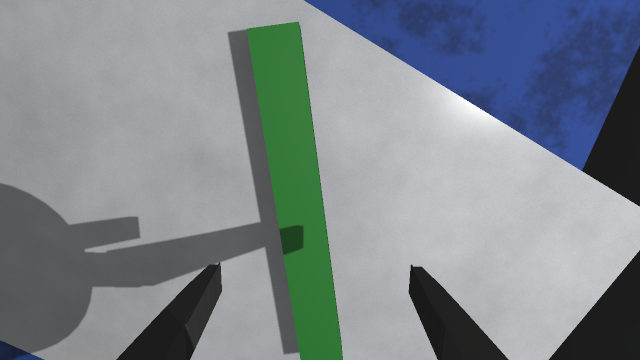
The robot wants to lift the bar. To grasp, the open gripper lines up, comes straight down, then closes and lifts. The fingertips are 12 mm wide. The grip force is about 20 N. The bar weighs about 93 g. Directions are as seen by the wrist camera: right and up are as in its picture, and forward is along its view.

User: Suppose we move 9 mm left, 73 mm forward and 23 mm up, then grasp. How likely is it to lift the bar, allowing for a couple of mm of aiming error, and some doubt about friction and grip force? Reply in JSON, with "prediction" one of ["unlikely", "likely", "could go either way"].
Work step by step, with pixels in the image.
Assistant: Open fingertips: [238, 205] and [363, 206]
Their height above the table: 13 mm
Way in: clear.
The fingers overlap it by 6 mm from their tips.
Width at the pads: 27 mm
Once gripped, the pads press on it about 5° from head-on.
Weight: about 93 g
Center of mass: [301, 208], 3 mm horizontally from the middle of where it's gripped
The pads can hold that.
Answer: {"prediction": "likely"}

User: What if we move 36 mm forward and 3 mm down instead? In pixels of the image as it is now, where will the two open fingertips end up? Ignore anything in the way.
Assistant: [241, 264] and [391, 266]

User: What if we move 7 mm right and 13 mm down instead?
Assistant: [238, 310] and [427, 312]

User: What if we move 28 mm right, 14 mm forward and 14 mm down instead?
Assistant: [297, 301] and [469, 303]

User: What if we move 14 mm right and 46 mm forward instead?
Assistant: [272, 253] and [415, 255]

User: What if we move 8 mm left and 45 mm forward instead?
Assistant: [228, 254] and [372, 255]

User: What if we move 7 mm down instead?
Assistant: [220, 296] and [408, 297]

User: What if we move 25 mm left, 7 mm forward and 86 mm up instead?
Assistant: [163, 56] and [343, 58]
